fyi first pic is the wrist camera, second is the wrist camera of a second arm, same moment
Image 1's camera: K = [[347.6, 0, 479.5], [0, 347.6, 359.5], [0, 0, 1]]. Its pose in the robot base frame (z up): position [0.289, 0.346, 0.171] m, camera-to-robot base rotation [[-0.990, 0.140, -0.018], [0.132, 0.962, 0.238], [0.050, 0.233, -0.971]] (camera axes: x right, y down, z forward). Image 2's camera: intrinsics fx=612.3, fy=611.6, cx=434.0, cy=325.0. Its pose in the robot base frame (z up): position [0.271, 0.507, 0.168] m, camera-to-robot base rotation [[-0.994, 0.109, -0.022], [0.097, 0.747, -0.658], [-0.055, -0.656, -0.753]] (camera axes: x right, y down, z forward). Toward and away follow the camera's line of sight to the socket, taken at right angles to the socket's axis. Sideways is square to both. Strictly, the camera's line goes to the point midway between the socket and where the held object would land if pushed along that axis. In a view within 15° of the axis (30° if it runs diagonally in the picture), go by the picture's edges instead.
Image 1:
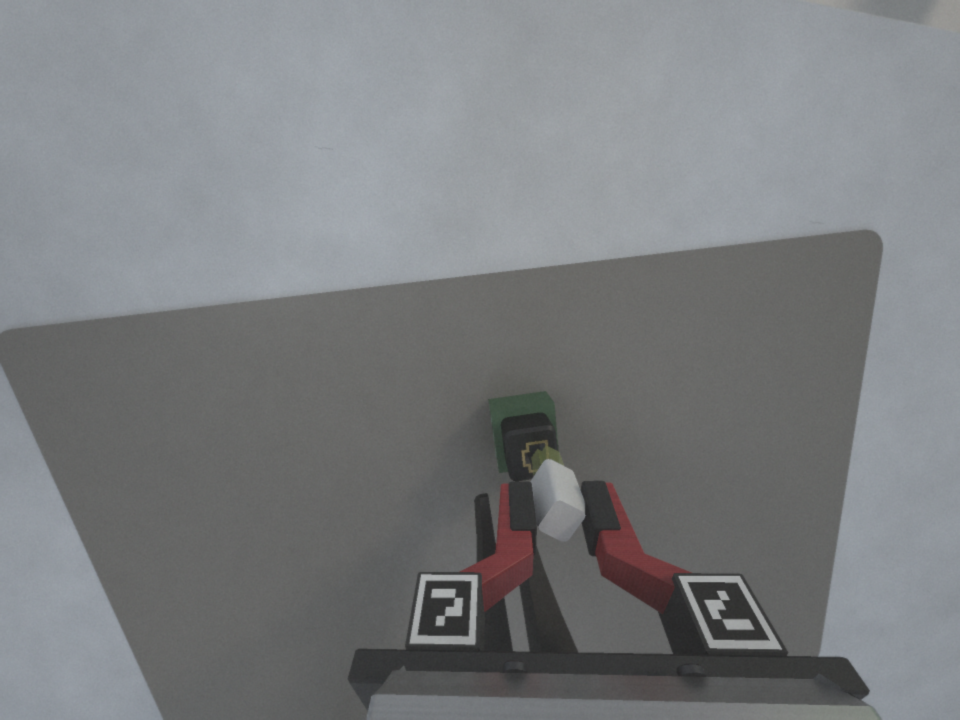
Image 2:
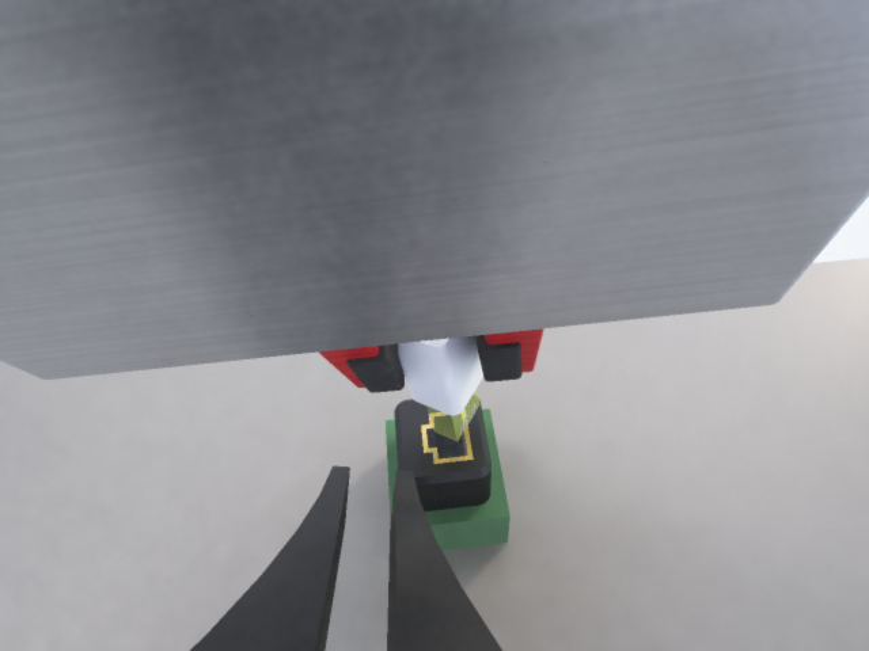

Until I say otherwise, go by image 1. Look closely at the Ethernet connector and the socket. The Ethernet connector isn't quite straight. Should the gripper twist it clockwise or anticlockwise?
anticlockwise

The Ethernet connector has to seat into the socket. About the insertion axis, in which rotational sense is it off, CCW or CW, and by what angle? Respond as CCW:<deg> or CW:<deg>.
CW:36

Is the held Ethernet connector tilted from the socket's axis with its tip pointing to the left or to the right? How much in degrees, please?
Right, 5 degrees

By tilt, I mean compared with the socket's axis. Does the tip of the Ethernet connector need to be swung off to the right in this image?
No.

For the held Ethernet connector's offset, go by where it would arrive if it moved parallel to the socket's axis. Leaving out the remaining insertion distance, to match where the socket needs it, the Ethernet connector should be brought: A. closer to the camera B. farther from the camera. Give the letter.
B

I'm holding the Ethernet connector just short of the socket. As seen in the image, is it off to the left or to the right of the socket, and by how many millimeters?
To the right, 2.4 mm

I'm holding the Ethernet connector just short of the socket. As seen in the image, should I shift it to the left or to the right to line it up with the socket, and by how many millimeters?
To the left, 2.4 mm
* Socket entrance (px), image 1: [538, 456]
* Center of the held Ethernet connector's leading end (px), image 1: [545, 459]
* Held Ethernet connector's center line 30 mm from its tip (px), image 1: [557, 504]
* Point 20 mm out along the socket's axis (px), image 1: [549, 482]
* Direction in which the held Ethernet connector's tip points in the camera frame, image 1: [0.05, -0.24, 0.97]
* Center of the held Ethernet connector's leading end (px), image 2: [457, 418]
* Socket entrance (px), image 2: [450, 435]
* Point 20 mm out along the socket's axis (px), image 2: [447, 390]
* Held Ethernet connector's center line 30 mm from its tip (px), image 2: [439, 342]
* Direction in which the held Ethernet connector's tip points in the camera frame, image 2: [0.15, 0.64, 0.75]
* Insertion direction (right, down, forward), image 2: [0.06, 0.66, 0.75]
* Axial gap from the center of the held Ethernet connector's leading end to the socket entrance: 5.4 mm
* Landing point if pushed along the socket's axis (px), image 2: [457, 429]
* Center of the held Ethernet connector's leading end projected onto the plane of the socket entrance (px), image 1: [542, 452]
